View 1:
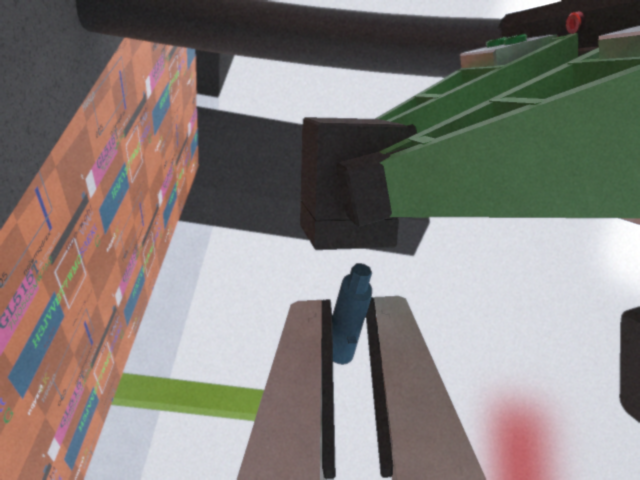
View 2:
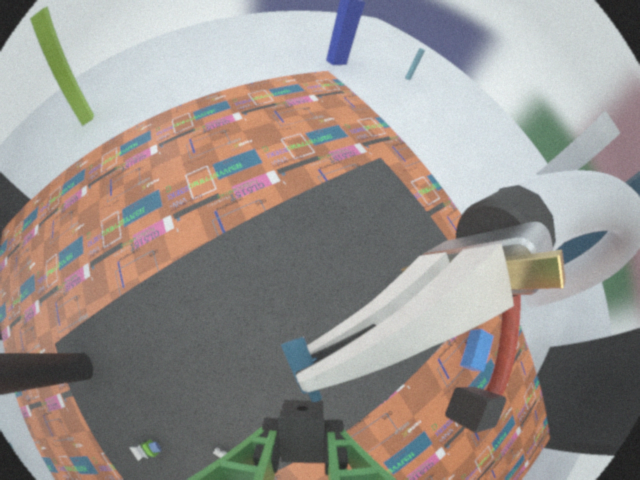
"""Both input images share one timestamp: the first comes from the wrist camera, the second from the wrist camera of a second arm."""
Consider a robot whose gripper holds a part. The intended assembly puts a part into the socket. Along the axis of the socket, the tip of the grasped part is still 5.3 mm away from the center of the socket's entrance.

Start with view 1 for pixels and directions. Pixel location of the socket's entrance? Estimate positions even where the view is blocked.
(345, 236)

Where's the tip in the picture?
(362, 269)

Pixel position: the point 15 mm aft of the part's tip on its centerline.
(347, 318)

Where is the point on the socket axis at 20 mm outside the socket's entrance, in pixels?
(340, 321)

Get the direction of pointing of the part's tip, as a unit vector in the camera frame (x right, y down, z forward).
[0.16, -0.78, -0.61]

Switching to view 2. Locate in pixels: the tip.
(317, 399)

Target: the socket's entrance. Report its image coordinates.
(302, 408)

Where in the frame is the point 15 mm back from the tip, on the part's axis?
(302, 366)

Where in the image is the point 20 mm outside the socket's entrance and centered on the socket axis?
(301, 363)

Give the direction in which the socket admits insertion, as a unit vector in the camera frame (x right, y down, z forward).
[0.00, 0.97, -0.25]

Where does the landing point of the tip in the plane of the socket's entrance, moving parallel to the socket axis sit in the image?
(317, 411)

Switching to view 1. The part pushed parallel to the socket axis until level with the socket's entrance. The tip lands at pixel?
(363, 245)

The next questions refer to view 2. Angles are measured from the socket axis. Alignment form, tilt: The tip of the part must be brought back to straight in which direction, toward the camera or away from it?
The tip must be brought back 4° away from the camera.

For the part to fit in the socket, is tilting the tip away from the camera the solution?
Yes

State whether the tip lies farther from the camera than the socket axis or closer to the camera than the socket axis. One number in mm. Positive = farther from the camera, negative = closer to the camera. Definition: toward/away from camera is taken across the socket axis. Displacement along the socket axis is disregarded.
-2.6

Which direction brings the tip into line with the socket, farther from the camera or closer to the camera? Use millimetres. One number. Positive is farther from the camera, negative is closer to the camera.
2.6

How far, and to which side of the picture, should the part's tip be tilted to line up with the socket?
21° to the left

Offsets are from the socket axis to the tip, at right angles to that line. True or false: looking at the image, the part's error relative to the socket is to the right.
True
